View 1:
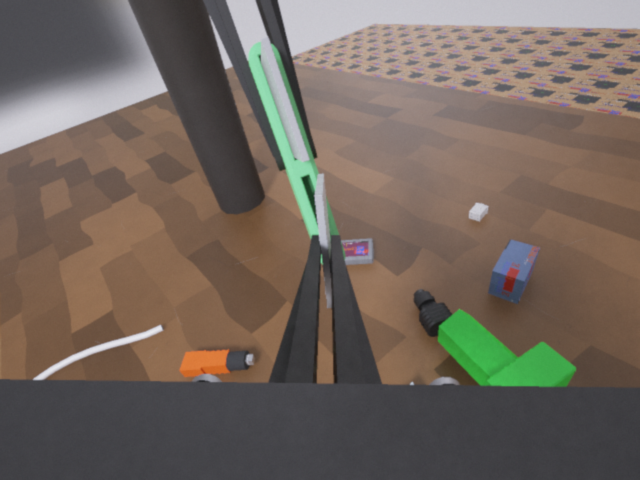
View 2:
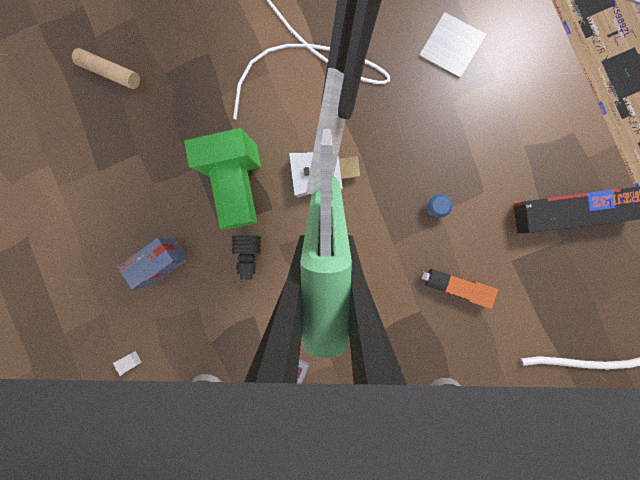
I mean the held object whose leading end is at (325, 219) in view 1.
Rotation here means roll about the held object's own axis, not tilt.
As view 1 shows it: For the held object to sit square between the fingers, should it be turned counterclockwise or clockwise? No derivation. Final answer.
clockwise
